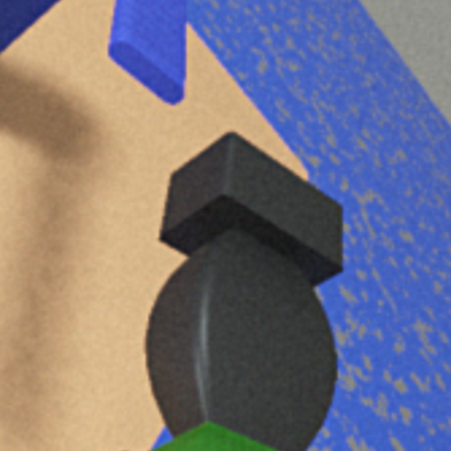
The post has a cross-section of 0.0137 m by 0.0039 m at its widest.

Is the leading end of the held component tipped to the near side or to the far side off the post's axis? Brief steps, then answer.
Leading end at (258, 191)
30 mm back along its center line: (244, 355)
If it were straight, that would be at (271, 336)
The difference has a component of 21.3 px to the far side
At about 4.84 px/mm, that's 21.3 / 4.84 = 4.4 mm
Its back end leans asin(4.4 / 30) = 8° that way, so its leading end points to the near side
Final answer: Near side
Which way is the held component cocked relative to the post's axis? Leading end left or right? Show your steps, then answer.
Leading end at (258, 191)
30 mm back along its center line: (244, 355)
If it were straight, that would be at (271, 336)
The difference has a component of 25.9 px left
At about 7.47 px/mm, that's 25.9 / 7.47 = 3.5 mm
Its back end leans asin(3.5 / 30) = 7° that way, so its leading end points right
Final answer: Right
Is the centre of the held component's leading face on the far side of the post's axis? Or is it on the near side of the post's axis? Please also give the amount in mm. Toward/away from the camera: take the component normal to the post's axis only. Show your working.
Leading end at (258, 191), post at (147, 73)
Gap along the axis ≈ 3.5 mm
Pushed straight on, it lands at (257, 177)
Its miss has a component of 103.7 px to the far side
Scale that way ≈ 5.22 px/mm
Offset = 103.7 / 5.22 = 19.9 mm
Final answer: Far side, 19.9 mm
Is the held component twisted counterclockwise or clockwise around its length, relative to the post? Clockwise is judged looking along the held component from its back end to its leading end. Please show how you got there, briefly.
Across its leading end, its midline runs from (198, 151) to (313, 226)
Matched to the post, that would run from (203, 148) to (308, 229)
So it's rolled about 5° counterclockwise
Final answer: Counterclockwise
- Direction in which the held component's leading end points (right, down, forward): [-0.02, -0.73, 0.69]
